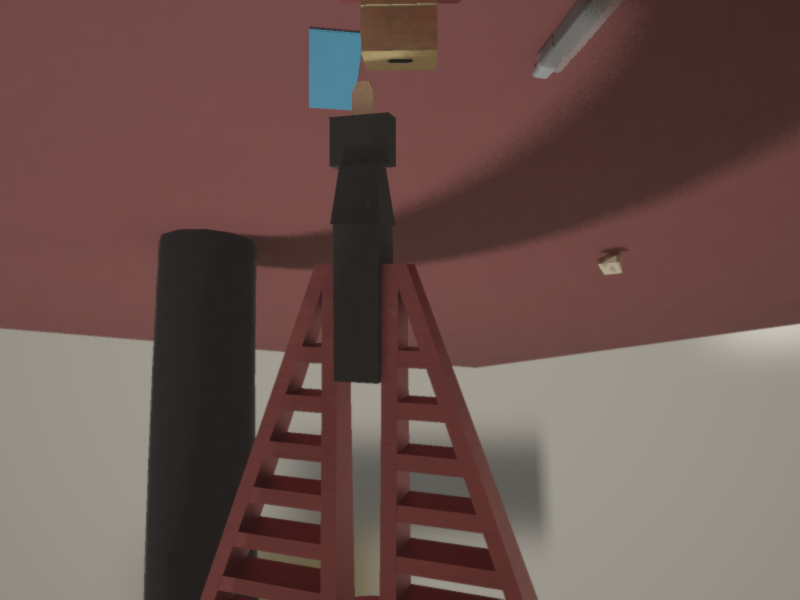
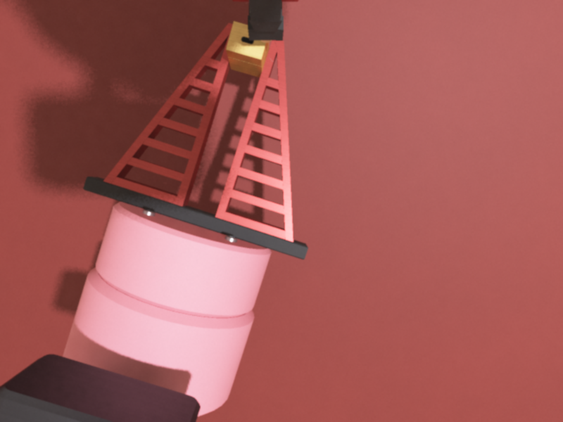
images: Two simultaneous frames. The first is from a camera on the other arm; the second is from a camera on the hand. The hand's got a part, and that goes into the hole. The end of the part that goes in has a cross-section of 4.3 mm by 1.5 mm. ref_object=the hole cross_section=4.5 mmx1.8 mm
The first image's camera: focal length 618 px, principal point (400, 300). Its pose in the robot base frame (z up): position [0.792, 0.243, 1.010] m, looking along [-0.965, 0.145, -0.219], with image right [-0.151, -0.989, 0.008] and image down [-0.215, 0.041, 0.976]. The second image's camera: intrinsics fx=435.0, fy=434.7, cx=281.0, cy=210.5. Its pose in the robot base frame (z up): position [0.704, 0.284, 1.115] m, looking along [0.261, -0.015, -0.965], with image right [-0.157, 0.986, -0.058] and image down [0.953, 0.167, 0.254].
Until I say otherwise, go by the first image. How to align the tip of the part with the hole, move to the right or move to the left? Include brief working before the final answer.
Tip at (362, 81), hole at (400, 60)
Gap along the axis ≈ 3.8 mm
Pushed straight in, it lands at (362, 61)
Its miss has a component of 37.7 px to the left
Scale that way ≈ 5.18 px/mm
Offset = 37.7 / 5.18 = 7.3 mm
Answer: Right
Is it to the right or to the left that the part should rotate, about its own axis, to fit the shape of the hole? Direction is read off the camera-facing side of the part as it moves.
Right
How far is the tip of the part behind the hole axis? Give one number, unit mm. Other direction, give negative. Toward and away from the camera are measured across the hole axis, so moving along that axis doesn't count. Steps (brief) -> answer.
The first image: tip at (362, 81), hole at (400, 60)
The second image: tip at (265, 41), hole at (247, 40)
Let g be the gap along the axis, d the offset away from the first image's camera, and s the offset to the right in the first image
s ≈ -7.3 mm
In the first image it looks 3.8 mm out along the axis: 0.95 g + 0.31 d + 0.01 s = 3.8
In the second image it looks -1.0 mm out along the axis: 0.37 g + 0.83 d + 0.41 s = -1.0
Solving: g = 3.9 mm, d = 0.7 mm
Answer: 0.7
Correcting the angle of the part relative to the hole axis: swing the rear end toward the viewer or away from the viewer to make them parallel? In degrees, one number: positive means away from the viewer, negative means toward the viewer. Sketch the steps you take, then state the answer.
If it were straight, the part would be seen about 73° from end-on
It's seen about 73° from end-on
Its rear end leans 73 - 73 = 0°
Answer: 0
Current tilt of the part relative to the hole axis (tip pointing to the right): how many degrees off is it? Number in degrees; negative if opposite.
0
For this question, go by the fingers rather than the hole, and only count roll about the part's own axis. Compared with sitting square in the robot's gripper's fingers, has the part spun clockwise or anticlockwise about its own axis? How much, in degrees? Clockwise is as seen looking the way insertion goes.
0 degrees
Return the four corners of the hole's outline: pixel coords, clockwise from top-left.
(388, 59), (411, 59), (412, 62), (388, 62)
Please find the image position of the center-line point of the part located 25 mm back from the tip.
(363, 211)
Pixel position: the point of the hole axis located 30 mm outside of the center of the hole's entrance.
(400, 217)
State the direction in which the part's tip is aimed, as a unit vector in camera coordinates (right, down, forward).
[0.00, -1.00, -0.05]
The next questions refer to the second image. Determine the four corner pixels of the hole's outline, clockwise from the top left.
(242, 36), (253, 39), (252, 44), (241, 40)
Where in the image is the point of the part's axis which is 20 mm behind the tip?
(265, 17)
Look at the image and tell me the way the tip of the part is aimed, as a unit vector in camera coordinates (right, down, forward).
[-0.03, 0.00, 1.00]
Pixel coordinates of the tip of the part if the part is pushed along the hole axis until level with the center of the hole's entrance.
(266, 45)
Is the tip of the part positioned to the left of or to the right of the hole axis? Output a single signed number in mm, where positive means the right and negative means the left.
7.0
